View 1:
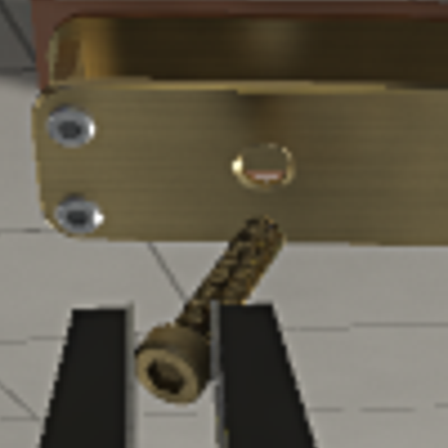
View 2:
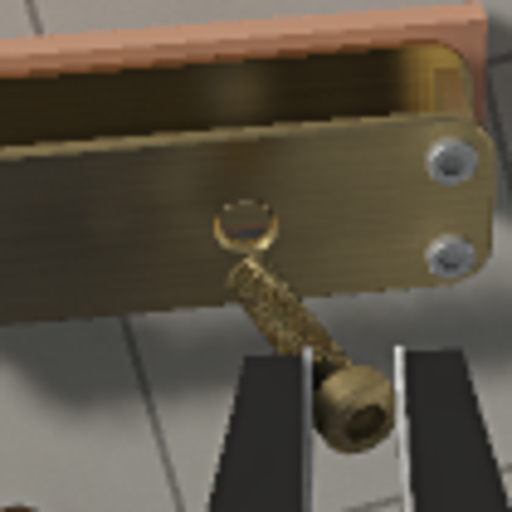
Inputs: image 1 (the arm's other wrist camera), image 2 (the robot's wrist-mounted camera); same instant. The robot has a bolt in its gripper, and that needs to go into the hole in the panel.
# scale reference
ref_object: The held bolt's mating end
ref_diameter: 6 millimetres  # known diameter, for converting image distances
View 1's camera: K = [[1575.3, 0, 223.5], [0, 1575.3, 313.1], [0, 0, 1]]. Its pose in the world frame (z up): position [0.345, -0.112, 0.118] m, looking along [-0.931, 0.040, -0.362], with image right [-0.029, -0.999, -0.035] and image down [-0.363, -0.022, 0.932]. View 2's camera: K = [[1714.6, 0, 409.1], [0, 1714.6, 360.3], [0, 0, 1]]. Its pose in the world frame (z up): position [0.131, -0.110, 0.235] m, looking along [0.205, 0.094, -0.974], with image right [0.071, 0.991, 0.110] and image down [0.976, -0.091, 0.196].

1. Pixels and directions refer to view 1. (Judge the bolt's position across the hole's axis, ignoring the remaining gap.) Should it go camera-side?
Yes.
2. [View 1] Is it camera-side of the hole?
No.
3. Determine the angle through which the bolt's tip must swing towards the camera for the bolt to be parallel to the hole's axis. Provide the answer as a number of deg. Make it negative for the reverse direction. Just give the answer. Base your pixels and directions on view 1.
-1
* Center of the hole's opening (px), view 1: (264, 167)
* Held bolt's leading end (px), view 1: (264, 235)
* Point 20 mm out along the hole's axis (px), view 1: (260, 260)
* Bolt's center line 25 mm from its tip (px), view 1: (181, 354)
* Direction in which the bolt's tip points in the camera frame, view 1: [0.40, -0.59, 0.70]
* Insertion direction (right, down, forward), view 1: [0.05, -0.64, 0.76]
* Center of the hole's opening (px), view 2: (246, 226)
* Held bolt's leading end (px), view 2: (249, 276)
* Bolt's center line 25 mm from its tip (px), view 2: (347, 400)
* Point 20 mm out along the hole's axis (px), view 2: (256, 328)
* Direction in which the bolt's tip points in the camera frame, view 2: [-0.48, -0.56, 0.67]
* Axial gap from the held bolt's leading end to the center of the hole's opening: 12 mm
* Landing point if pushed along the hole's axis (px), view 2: (243, 215)
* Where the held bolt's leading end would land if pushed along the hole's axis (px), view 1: (266, 178)
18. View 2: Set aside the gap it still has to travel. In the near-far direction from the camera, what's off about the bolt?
It's too near the camera.
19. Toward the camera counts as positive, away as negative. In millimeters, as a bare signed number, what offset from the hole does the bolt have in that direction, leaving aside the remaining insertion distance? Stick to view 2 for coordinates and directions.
2
